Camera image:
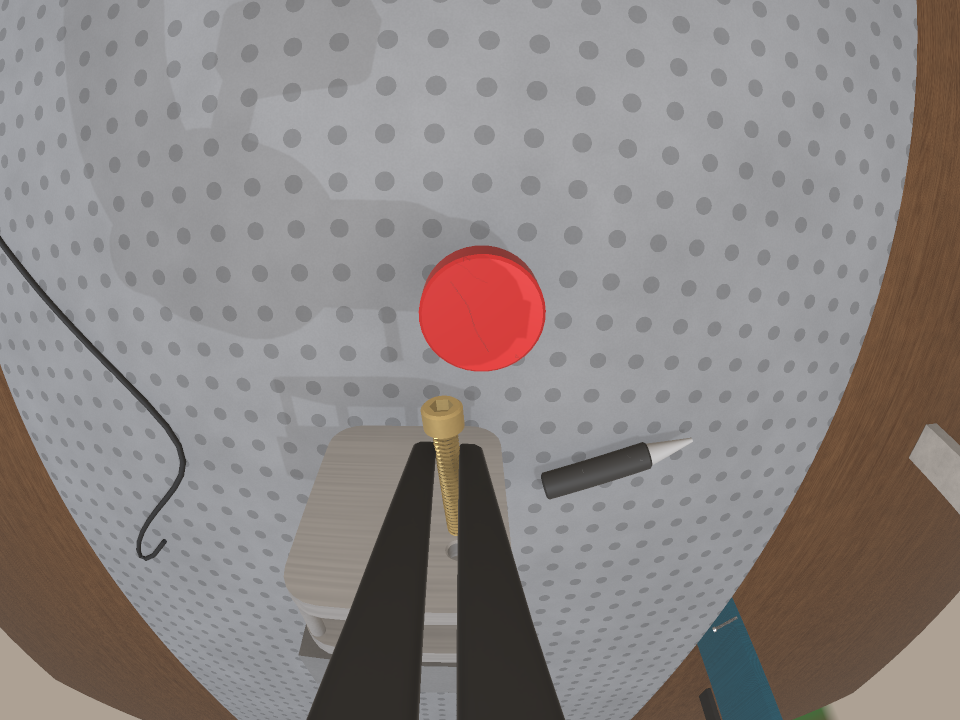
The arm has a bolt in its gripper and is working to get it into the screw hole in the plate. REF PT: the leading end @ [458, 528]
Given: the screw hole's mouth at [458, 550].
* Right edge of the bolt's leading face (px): [469, 527]
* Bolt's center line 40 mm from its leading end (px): [441, 406]
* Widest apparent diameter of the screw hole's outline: 22 px
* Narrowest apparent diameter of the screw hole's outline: 17 px
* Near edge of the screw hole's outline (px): [458, 558]
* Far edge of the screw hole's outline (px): [458, 541]
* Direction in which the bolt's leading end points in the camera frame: [0.07, 0.88, 0.47]
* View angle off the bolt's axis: 41°
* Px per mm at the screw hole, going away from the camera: 2.7
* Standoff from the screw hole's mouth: 9.5 mm
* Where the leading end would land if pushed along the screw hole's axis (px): [459, 550]

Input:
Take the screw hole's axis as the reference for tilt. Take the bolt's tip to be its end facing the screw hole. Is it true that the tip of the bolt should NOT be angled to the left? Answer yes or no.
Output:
no

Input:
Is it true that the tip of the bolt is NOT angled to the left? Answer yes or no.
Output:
yes
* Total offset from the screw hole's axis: 0.2 mm
